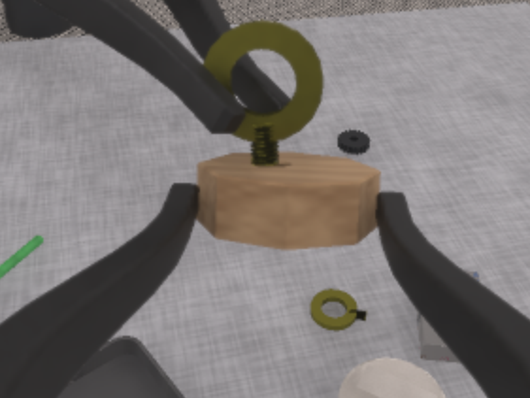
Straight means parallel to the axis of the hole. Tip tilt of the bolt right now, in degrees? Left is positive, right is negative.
-3.7°

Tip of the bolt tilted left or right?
Right

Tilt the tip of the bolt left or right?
Left

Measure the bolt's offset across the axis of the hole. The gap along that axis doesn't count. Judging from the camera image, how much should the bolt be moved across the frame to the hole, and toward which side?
2.4 mm toward the right

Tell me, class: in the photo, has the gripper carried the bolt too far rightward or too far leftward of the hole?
It has carried it too far leftward.
